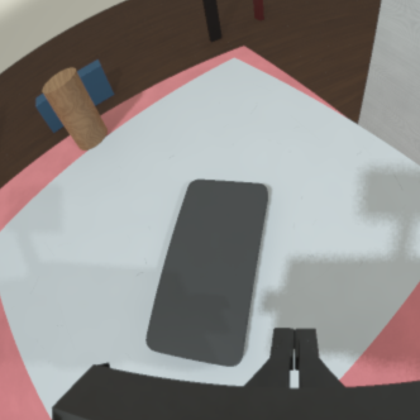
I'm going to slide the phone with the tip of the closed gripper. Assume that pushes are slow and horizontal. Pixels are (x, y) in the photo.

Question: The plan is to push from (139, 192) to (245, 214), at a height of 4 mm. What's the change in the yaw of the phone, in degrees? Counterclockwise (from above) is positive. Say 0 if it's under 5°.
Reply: -37
